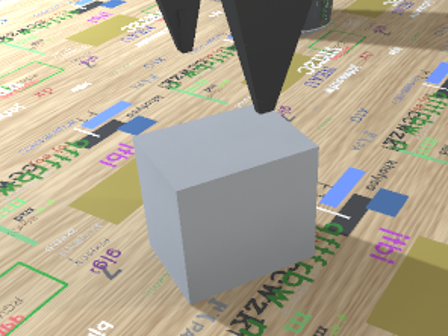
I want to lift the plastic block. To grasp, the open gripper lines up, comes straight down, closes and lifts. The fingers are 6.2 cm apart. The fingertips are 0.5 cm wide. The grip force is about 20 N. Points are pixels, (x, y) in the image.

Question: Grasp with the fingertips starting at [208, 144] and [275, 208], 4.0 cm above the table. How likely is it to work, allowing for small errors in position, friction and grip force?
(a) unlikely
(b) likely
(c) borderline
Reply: b
